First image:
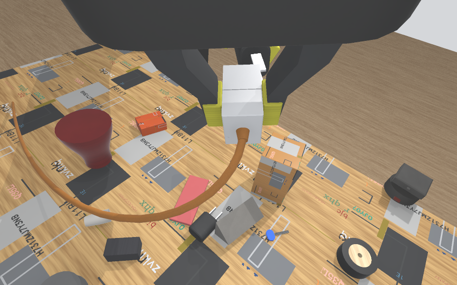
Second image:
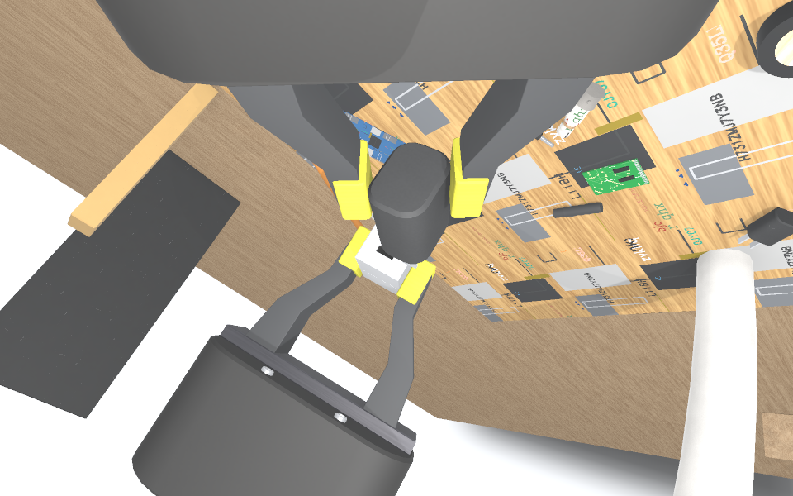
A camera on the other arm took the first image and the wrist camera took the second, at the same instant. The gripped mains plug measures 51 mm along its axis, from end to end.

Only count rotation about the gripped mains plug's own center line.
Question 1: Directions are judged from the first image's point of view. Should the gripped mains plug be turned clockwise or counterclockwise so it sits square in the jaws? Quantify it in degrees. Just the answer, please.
29.8 degrees clockwise
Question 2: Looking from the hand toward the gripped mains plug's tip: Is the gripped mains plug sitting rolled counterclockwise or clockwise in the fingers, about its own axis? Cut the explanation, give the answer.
Clockwise
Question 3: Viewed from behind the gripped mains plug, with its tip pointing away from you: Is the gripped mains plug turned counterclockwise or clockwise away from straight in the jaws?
Clockwise
